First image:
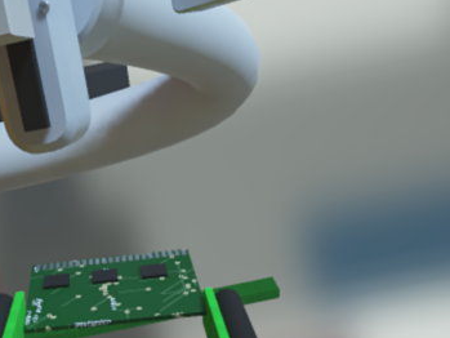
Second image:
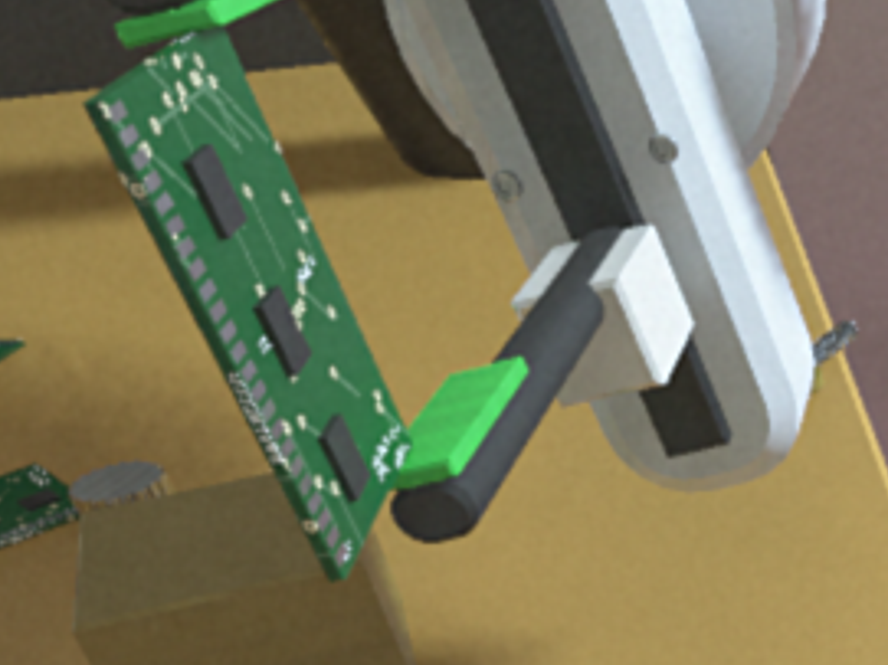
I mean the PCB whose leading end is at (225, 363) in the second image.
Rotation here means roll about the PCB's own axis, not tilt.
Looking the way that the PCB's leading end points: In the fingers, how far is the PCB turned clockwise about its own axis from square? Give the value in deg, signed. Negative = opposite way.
-4
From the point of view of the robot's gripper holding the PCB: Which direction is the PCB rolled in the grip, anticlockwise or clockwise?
Anticlockwise
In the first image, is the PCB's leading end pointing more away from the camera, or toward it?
Away
